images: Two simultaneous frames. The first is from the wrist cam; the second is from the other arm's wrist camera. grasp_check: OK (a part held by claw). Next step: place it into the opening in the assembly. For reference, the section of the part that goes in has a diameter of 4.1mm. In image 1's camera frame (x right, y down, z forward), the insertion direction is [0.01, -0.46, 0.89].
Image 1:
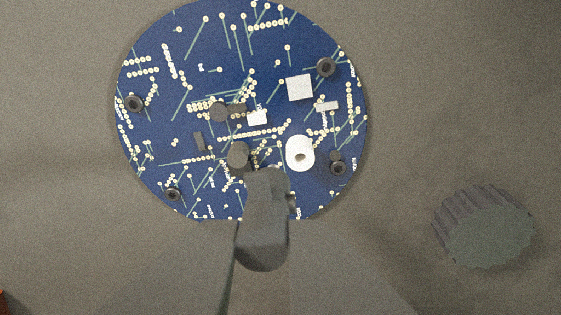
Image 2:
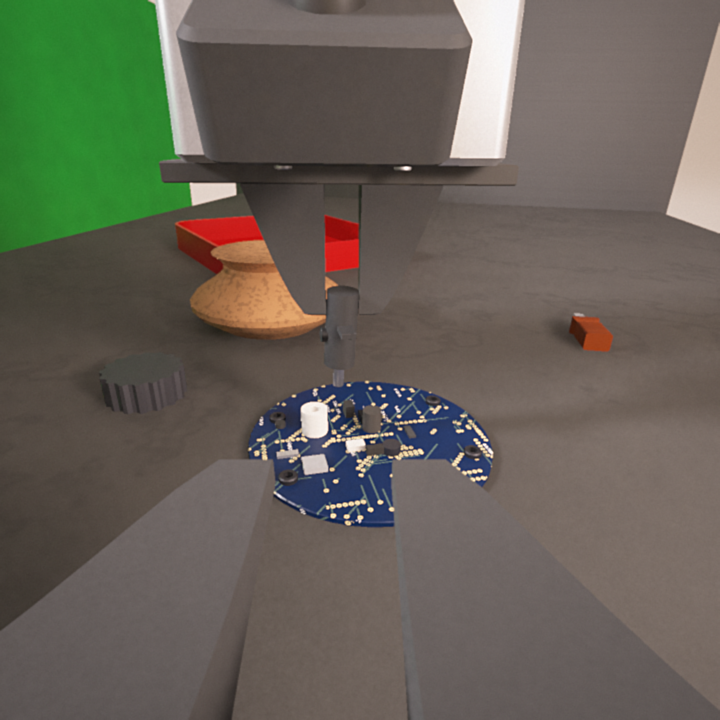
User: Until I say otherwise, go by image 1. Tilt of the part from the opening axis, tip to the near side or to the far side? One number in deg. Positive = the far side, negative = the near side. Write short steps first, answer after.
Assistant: Tip at (273, 169)
30 mm back along its center line: (264, 229)
If it were straight, that would be at (269, 233)
The difference has a component of 4.0 px to the near side
At about 3.35 px/mm, that's 4.0 / 3.35 = 1.2 mm
Its rear end leans asin(1.2 / 30) = 2° that way, so its tip points to the far side
=> 2
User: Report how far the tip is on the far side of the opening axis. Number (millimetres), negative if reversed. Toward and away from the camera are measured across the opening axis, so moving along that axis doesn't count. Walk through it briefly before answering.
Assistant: Image 1: tip at (273, 169), opening at (300, 158)
Image 2: tip at (338, 384), opening at (314, 408)
Let g be the gap along the axis, d the offset away from image 1's camera, and s the offset to the right in image 1
s ≈ -9.2 mm
In image 1 it looks 2.4 mm out along the axis: 0.47 g + 0.88 d + 0.08 s = 2.4
In image 2 it looks 9.0 mm out along the axis: 0.86 g + 0.51 d = 9.0
Solving: g = 12.2 mm, d = -3.0 mm
=> -3.0
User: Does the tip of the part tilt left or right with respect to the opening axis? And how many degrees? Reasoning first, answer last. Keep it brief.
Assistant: Tip at (273, 169)
30 mm back along its center line: (264, 229)
If it were straight, that would be at (269, 233)
The difference has a component of 5.3 px left
At about 4.32 px/mm, that's 5.3 / 4.32 = 1.2 mm
Its rear end leans asin(1.2 / 30) = 2° that way, so its tip points right
=> 2 degrees right
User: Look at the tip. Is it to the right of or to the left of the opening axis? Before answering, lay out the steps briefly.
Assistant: Tip at (273, 169), opening at (300, 158)
Gap along the axis ≈ 12.1 mm
Pushed straight in, it lands at (274, 152)
Its miss has a component of 25.9 px left
Scale that way ≈ 2.8 px/mm
Offset = 25.9 / 2.8 = 9.2 mm
=> left
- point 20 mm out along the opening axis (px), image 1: (303, 189)
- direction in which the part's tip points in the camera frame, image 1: [0.05, -0.43, 0.90]
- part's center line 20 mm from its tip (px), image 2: (340, 336)
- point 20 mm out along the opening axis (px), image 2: (313, 362)
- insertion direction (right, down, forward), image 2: [-0.02, 0.91, 0.42]
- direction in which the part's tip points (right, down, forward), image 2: [-0.07, 0.89, 0.45]
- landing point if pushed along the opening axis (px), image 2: (337, 411)
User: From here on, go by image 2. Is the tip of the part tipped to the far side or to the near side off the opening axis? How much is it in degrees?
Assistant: 2 degrees to the far side
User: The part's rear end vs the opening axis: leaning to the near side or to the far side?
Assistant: near side
